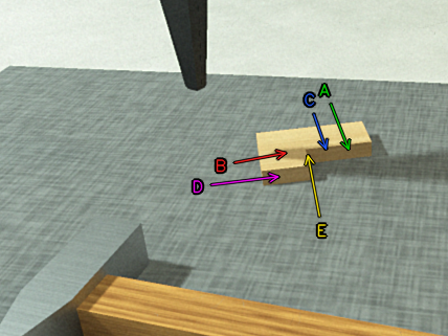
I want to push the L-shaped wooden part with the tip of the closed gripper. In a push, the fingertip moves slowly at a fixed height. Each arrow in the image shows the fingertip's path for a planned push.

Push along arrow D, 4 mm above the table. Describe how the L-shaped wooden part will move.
It slides, and turns counterclockwise by about 15° (seen from above).
